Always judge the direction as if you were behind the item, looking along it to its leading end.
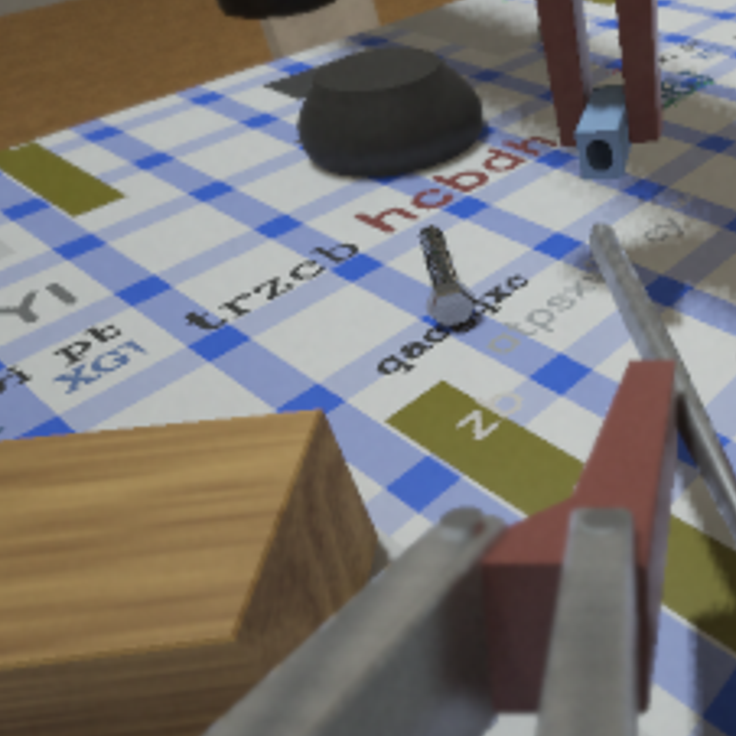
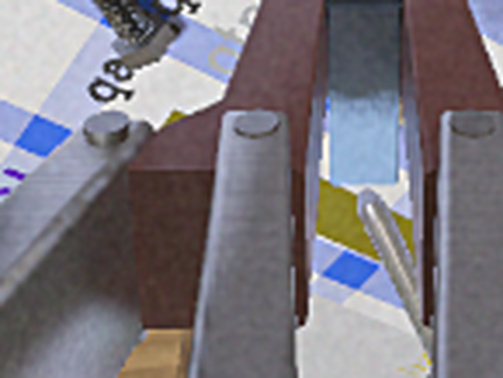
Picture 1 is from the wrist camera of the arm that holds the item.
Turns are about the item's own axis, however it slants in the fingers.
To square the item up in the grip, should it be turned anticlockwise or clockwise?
Anticlockwise
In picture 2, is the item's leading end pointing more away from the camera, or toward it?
Toward
